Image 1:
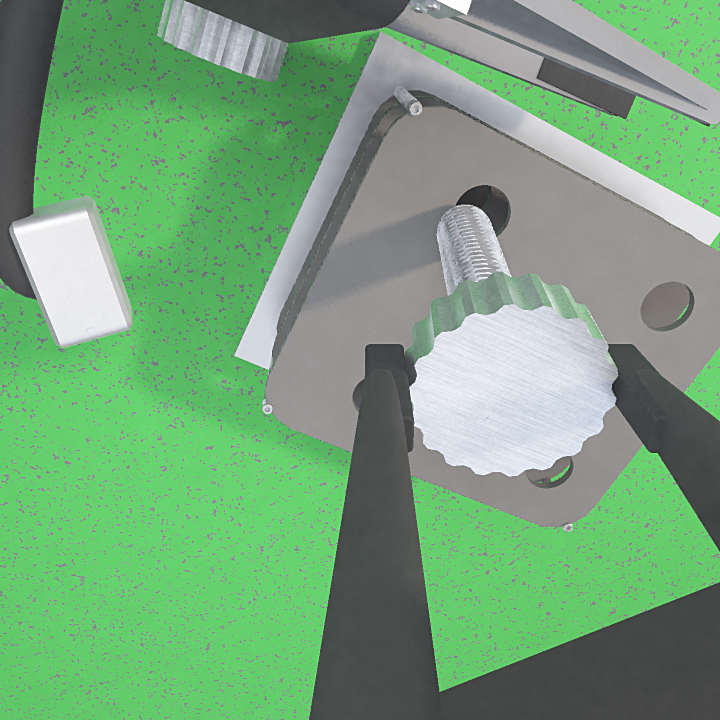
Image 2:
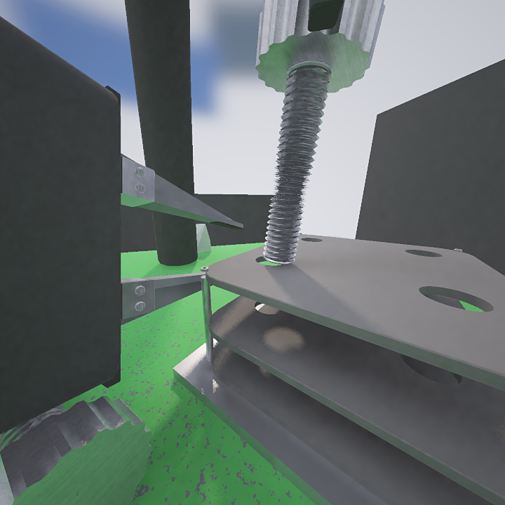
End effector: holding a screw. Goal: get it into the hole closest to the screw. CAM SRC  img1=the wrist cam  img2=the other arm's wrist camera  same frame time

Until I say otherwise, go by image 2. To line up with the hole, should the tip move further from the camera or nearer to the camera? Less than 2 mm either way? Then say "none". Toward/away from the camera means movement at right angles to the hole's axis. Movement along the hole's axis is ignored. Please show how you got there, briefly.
Image 2: tip at [278, 258], hole at [271, 260]
Image 1: tip at [463, 229], hole at [482, 214]
Let g be the gap along the axis, d the offset away from image 2's camera, and s the offset to the right in image 2
s ≈ 4.6 mm
In image 2 it looks 1.1 mm out along the axis: 0.95 g + 0.3 d - 0.01 s = 1.1
In image 1 it looks -8.5 mm across the axis (right is positive): 0.76 d - 0.64 s = -8.5
Solving: g = 3.5 mm, d = -7.3 mm
Answer: further
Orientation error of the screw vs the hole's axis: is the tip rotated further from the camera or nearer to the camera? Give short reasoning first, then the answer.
If it were straight, the screw would be seen about 73° from end-on
It's seen about 70° from end-on
Its rear end leans 73 - 70 = 3° nearer to the camera, so its tip points further from the camera
Answer: further
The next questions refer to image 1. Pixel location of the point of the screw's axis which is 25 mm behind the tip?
[471, 256]
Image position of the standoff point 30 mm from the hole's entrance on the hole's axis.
[500, 237]
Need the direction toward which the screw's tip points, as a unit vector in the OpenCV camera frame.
[0.03, -0.53, 0.85]
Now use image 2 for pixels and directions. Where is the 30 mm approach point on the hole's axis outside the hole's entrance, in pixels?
[273, 214]
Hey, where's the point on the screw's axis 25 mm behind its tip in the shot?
[285, 218]
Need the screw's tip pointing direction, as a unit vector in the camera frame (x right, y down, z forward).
[-0.09, 0.93, 0.36]
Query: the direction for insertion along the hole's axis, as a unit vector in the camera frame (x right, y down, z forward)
[0.00, 0.96, 0.29]
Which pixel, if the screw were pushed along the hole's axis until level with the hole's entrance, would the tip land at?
[278, 264]
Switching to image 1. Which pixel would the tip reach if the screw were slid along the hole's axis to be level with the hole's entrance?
[461, 226]
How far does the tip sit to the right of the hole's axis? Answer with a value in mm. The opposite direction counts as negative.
-7.1
